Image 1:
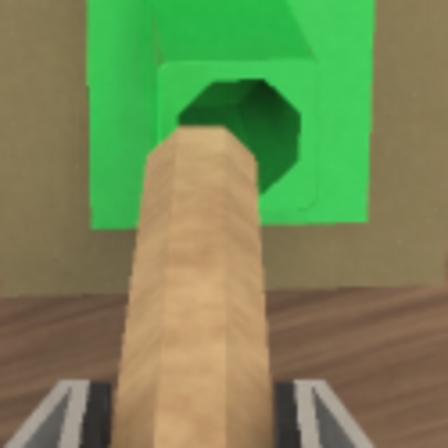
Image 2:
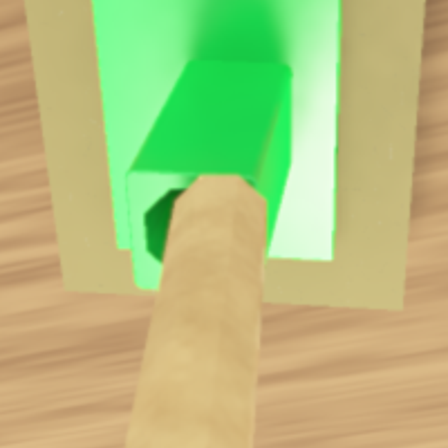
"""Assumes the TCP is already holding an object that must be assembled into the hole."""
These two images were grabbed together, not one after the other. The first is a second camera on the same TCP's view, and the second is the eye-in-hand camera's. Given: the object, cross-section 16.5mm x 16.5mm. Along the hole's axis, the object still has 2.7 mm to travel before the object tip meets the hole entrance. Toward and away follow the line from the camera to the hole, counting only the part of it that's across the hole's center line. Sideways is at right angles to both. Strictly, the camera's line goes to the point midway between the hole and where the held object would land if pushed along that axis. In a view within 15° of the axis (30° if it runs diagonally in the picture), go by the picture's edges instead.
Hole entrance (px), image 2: (193, 235)
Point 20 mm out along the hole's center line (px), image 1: (253, 188)
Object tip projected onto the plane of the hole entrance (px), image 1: (199, 171)
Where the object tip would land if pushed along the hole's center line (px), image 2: (224, 211)

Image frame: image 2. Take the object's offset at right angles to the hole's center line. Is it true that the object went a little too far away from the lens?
No

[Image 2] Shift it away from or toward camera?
Away
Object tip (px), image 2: (221, 217)
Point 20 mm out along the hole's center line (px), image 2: (173, 287)
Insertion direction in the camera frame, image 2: [0.09, -0.61, 0.79]
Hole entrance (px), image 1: (238, 138)
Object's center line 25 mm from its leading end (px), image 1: (199, 241)
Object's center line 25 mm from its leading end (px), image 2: (212, 288)
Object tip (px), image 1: (201, 177)

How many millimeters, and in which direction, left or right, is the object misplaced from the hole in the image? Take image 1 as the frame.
7 mm, left

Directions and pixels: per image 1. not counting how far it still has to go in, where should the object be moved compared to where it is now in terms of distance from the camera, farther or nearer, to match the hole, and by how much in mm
nearer, 4 mm

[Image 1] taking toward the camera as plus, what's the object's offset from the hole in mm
-4 mm
